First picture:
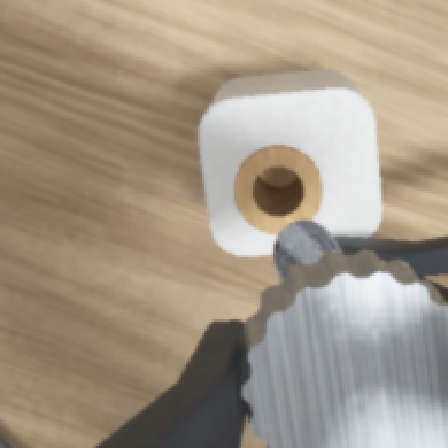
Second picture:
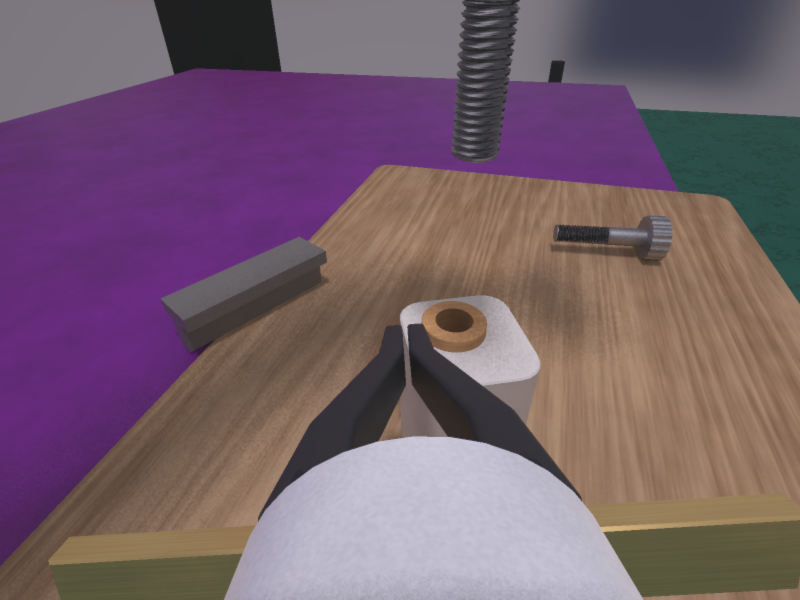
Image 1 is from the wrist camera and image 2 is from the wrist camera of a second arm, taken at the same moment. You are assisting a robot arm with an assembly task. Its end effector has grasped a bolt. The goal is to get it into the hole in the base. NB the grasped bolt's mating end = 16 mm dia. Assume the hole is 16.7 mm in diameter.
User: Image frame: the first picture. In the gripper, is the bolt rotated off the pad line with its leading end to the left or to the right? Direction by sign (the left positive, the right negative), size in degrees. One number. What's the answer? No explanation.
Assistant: 7

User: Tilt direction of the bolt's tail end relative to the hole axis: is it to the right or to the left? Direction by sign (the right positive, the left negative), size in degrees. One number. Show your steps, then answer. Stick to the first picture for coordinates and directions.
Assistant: Leading end at [303, 249]
50 mm back along its center line: [330, 312]
If it were straight, that would be at [309, 313]
The difference has a component of 20.8 px to the right
At about 5.03 px/mm, that's 20.8 / 5.03 = 4.1 mm
Its tail end leans asin(4.1 / 50) = 5° that way, so its leading end points to the left
Final answer: 5
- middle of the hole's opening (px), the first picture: [278, 191]
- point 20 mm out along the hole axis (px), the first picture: [278, 204]
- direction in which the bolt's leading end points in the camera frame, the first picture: [-0.12, -0.24, 0.96]
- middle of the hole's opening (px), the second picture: [454, 320]
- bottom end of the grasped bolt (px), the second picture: [474, 153]
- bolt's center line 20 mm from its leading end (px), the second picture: [481, 89]
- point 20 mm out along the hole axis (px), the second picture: [457, 282]
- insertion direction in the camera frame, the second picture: [0.02, 0.81, 0.58]
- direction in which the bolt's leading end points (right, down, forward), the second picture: [0.01, 0.76, 0.65]
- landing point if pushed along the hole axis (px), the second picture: [458, 329]
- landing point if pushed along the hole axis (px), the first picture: [298, 189]

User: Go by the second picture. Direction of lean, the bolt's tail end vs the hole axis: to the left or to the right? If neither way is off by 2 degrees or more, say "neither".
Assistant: neither

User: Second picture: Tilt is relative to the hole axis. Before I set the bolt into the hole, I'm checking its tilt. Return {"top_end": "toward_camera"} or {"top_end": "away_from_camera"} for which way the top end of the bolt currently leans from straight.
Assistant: {"top_end": "toward_camera"}

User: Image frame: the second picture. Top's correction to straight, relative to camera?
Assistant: 5° away from the camera.
